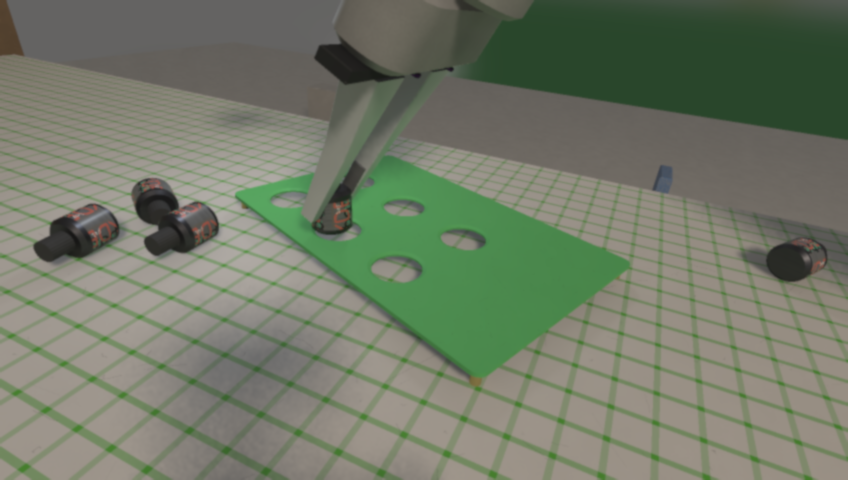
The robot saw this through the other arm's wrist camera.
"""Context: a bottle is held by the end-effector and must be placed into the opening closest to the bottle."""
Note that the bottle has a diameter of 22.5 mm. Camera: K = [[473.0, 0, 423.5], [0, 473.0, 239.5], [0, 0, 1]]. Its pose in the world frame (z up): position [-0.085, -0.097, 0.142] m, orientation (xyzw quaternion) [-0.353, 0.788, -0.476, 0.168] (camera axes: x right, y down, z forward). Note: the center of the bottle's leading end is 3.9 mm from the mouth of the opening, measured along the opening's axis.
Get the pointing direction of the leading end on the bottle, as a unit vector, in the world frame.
[-0.09, 0.02, -1.00]
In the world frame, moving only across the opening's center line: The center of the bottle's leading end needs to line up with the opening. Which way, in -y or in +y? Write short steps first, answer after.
Move right ≈ 3.3 mm, along [-0.56, -0.83, 0.00]
Move away from the camera ≈ 7.4 mm, along [0.83, -0.56, 0.00]
y: 3.3 × -0.83 + 7.4 × -0.56 = -6.9 mm
Final answer: -y
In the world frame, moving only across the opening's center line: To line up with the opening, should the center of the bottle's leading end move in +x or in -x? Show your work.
Move right ≈ 3.3 mm, along [-0.56, -0.83, 0.00]
Move away from the camera ≈ 7.4 mm, along [0.83, -0.56, 0.00]
x: 3.3 × -0.56 + 7.4 × 0.83 = 4.3 mm
Final answer: +x
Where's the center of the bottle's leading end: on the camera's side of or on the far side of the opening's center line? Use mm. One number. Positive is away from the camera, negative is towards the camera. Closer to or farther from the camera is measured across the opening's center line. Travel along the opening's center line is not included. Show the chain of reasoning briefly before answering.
Leading end at (332, 228), opening at (338, 227)
Gap along the axis ≈ 3.9 mm
Pushed straight in, it lands at (332, 234)
Its miss has a component of 6.3 px towards the camera
Scale that way ≈ 0.84 px/mm
Offset = 6.3 / 0.84 = 7.5 mm
Final answer: -7.5
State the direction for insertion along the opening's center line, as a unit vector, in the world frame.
[0.00, 0.00, -1.00]
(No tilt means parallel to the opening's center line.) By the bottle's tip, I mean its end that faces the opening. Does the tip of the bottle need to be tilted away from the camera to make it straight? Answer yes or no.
yes
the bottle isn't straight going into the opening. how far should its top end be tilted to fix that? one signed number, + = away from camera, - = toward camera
-5°
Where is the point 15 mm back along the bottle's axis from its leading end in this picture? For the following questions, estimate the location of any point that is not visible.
(331, 202)
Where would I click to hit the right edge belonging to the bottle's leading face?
(349, 227)
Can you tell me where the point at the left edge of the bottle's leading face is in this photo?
(315, 229)
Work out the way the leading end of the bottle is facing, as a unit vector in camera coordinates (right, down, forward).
[-0.03, 0.91, 0.42]
